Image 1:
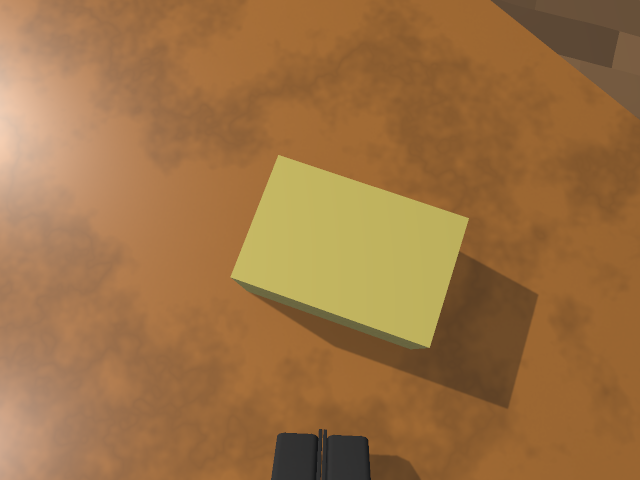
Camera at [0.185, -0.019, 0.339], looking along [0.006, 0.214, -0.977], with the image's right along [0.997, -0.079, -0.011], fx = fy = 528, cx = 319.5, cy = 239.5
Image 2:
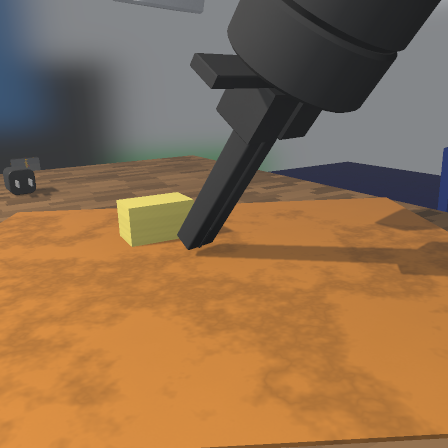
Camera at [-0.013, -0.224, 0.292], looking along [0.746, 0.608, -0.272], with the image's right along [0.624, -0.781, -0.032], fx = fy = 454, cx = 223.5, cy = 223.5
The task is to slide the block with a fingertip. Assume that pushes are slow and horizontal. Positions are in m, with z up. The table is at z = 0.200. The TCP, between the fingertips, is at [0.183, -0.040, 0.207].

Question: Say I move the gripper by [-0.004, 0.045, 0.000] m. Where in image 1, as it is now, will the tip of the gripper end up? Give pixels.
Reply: [291, 261]

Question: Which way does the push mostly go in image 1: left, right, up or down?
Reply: up

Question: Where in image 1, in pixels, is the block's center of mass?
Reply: [348, 258]

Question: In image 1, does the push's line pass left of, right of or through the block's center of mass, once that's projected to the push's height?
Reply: Left of it

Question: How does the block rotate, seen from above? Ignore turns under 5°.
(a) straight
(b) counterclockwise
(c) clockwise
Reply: c

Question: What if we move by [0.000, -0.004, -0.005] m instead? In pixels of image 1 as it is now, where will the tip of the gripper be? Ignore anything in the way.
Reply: [323, 463]

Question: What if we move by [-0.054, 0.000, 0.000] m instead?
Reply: [94, 468]

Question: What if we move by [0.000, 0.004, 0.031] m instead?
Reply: [319, 456]
